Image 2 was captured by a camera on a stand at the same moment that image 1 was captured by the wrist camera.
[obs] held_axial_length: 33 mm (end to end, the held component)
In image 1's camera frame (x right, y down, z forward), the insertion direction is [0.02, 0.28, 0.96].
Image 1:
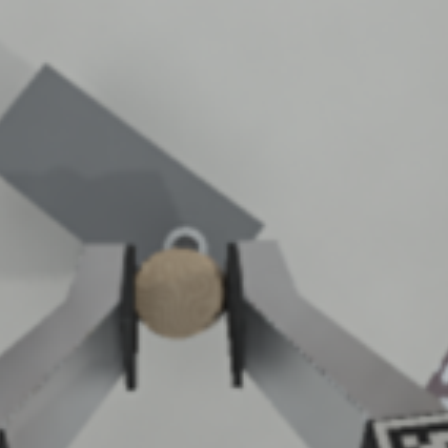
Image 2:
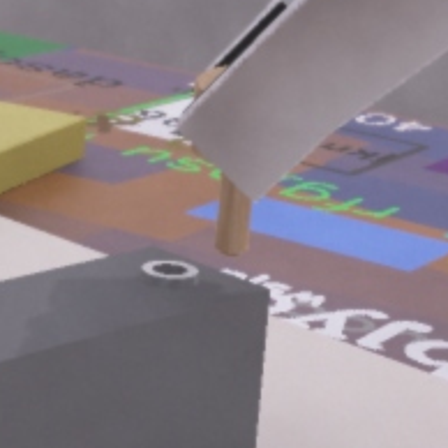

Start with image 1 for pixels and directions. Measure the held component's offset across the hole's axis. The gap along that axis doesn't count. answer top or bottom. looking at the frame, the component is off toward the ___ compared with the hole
bottom
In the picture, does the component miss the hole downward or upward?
It misses downward in the picture.
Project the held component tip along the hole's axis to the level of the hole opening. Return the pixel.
(202,291)
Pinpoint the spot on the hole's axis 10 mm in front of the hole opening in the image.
(185,246)
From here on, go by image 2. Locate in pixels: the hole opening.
(170,269)
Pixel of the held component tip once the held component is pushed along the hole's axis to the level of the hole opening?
(229,269)
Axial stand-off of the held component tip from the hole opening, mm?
3.5 mm
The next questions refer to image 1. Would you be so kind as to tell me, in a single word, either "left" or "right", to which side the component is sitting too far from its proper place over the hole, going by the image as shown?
right
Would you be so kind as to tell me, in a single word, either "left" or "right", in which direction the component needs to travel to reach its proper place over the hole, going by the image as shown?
left
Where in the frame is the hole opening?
(185,248)
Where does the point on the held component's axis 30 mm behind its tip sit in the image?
(179,293)
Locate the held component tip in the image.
(202,291)
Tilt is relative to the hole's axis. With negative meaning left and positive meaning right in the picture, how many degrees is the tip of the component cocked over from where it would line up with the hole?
10.3°
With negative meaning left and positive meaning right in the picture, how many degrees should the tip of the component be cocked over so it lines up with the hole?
-10.3°
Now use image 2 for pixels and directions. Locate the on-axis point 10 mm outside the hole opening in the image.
(174,216)
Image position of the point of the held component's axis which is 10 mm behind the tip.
(235,202)
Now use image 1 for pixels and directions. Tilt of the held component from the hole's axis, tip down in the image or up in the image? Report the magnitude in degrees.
Up, 0.6°
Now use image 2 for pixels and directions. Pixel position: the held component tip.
(231,251)
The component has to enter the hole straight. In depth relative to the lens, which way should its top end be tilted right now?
Away from the lens
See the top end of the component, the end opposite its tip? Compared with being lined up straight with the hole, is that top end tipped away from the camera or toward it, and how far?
Toward the camera, 10.4 degrees.
